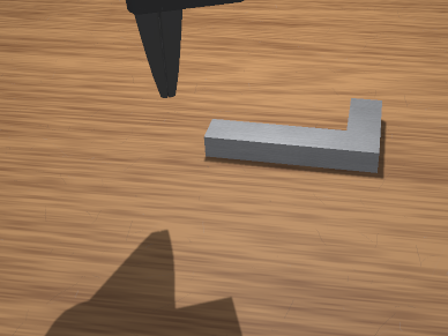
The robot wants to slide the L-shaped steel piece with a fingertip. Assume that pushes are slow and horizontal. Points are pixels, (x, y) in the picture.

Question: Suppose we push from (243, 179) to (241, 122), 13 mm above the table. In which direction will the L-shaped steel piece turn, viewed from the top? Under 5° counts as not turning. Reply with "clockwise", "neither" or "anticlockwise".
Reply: clockwise

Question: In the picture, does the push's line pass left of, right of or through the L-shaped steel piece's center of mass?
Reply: Left of it

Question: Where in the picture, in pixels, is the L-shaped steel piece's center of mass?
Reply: (312, 139)

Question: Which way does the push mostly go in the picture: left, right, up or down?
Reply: up
